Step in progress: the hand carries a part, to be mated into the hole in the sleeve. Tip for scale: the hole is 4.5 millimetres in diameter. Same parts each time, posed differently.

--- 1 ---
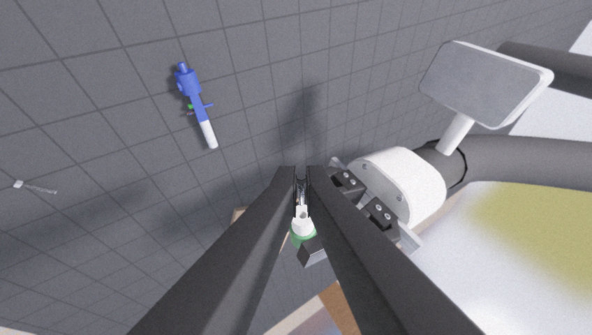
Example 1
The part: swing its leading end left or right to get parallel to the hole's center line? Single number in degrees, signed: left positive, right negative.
0
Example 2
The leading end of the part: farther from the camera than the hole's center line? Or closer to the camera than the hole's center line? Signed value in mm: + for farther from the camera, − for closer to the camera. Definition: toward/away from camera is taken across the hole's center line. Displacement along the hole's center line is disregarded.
1.7
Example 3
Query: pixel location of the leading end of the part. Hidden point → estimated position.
(301, 203)
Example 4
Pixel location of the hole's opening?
(302, 215)
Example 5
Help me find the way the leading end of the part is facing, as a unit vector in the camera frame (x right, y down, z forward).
[0.02, 0.74, 0.67]

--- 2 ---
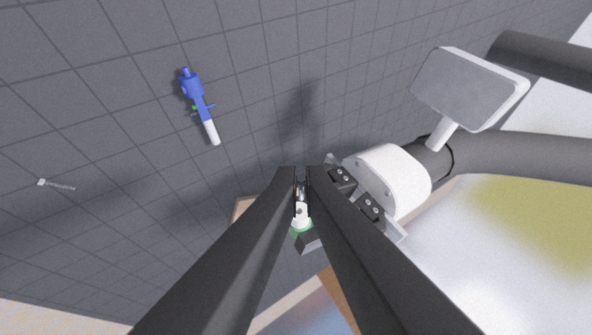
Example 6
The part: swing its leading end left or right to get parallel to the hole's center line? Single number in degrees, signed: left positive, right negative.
0
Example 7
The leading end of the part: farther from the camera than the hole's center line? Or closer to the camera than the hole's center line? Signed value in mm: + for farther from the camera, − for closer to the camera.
-2.8
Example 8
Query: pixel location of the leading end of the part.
(301, 198)
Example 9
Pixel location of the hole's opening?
(299, 211)
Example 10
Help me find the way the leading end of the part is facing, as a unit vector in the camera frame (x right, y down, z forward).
[0.02, 0.58, 0.81]

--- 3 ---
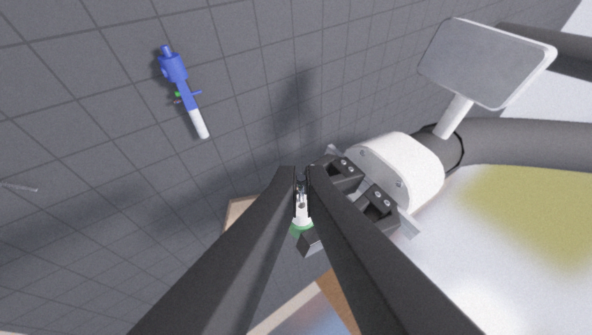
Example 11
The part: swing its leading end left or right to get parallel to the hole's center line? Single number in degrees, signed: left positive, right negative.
0
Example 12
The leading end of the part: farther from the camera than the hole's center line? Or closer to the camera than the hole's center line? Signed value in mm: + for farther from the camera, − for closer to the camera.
2.0
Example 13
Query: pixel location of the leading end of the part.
(301, 200)
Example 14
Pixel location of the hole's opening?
(301, 204)
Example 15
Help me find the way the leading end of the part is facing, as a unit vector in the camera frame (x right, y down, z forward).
[0.01, 0.64, 0.77]

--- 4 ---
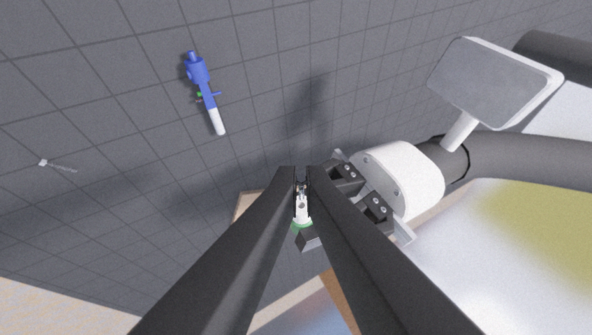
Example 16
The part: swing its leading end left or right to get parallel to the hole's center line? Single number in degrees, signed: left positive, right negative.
0
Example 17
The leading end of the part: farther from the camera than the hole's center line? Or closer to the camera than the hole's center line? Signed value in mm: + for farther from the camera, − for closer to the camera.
-2.2
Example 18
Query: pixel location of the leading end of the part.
(301, 198)
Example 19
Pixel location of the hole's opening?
(301, 205)
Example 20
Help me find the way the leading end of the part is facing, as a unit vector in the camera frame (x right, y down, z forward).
[0.02, 0.58, 0.81]

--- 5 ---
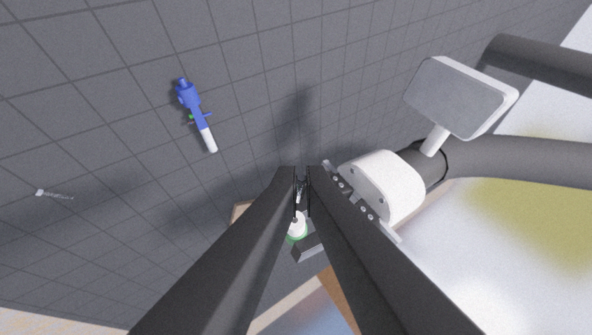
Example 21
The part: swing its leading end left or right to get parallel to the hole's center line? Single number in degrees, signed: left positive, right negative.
-8
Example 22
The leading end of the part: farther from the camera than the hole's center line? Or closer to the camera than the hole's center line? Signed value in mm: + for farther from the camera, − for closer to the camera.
-0.9
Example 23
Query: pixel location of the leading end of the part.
(296, 201)
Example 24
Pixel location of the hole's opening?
(294, 220)
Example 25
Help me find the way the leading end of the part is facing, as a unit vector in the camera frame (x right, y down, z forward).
[-0.11, 0.66, 0.75]

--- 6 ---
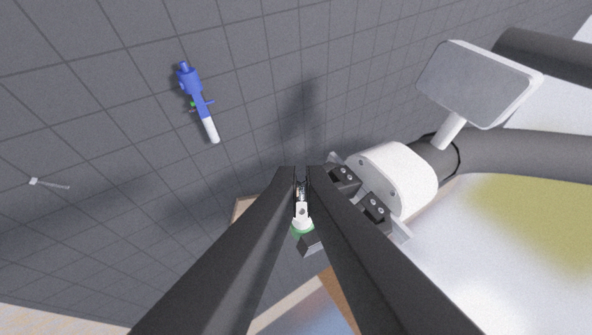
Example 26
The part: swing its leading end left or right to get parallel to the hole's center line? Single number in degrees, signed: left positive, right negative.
0
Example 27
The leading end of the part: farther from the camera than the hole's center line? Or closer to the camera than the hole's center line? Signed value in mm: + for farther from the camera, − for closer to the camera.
0.0
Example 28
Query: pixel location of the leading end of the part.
(301, 198)
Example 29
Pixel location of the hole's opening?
(301, 211)
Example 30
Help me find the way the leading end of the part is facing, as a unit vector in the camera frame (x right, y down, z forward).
[0.02, 0.58, 0.81]

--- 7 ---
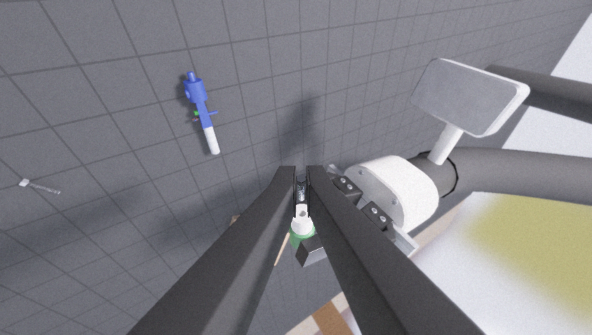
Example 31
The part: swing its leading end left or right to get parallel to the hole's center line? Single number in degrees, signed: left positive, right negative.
1
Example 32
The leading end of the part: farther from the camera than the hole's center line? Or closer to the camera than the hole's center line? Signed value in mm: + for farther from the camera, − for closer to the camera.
0.9
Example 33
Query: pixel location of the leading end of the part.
(301, 198)
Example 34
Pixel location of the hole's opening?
(302, 213)
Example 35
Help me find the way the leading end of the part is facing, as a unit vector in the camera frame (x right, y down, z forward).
[0.02, 0.58, 0.81]

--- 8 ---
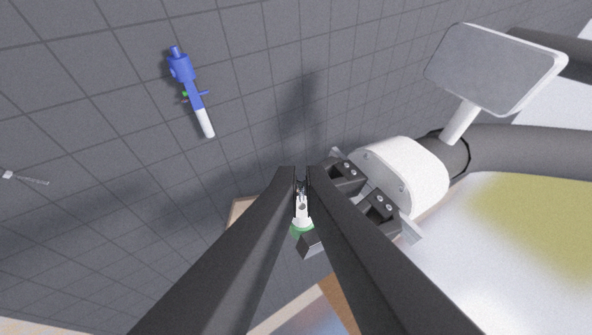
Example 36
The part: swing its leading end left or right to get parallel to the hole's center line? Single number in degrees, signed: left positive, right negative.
0
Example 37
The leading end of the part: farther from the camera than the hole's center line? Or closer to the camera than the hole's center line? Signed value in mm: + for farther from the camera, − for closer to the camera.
2.4
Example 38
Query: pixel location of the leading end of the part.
(301, 200)
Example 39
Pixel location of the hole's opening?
(301, 206)
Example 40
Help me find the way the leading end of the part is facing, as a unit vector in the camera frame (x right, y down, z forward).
[0.02, 0.64, 0.77]
